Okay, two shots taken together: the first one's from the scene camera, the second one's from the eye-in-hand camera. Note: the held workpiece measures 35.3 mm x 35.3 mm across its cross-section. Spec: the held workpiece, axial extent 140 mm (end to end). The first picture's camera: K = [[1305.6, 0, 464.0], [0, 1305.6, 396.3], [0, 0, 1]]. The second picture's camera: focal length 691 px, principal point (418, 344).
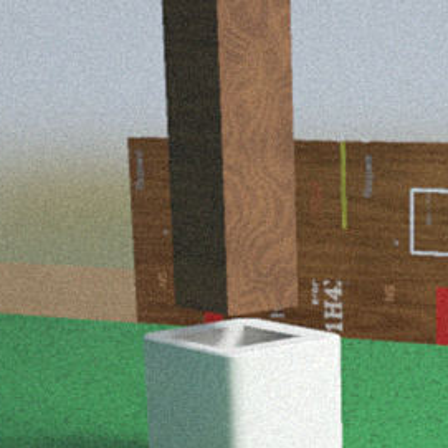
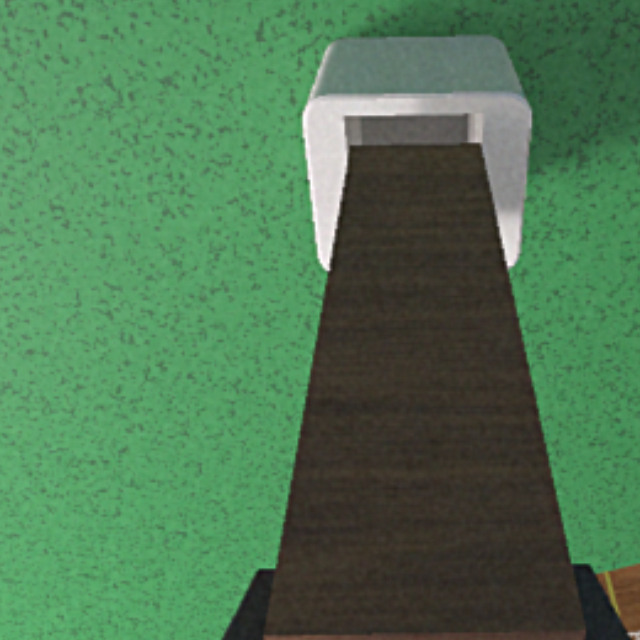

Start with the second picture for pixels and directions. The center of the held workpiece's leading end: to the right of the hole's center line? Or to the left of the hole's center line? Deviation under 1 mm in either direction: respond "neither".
neither
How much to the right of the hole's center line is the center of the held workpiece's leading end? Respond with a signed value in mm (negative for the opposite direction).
0
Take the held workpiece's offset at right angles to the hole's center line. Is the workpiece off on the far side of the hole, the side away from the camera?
Yes
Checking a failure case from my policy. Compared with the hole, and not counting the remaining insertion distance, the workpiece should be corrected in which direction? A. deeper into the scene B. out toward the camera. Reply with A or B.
B
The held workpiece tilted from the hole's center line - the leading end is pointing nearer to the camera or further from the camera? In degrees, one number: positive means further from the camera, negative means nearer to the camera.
0
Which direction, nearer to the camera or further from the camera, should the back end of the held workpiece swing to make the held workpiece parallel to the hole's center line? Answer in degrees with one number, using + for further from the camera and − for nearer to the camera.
0
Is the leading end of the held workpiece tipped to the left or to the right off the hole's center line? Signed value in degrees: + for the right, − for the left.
0
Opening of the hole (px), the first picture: (235, 336)
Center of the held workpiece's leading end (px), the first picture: (236, 306)
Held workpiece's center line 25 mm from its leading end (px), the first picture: (234, 244)
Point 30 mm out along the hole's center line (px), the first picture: (232, 263)
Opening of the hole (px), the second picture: (414, 180)
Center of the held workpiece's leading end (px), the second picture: (416, 204)
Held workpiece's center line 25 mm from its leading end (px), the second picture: (417, 248)
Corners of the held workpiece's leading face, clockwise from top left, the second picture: (350, 145), (481, 143), (476, 256), (358, 258)
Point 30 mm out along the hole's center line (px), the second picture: (415, 228)
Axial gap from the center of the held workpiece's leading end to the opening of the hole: 12 mm
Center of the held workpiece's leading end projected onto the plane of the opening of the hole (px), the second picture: (416, 185)
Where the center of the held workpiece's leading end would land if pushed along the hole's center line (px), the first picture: (237, 335)
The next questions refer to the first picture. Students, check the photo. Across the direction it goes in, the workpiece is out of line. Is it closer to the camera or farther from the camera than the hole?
Farther
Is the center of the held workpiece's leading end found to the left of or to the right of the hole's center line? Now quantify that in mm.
1 mm right
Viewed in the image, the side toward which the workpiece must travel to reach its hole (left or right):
Left
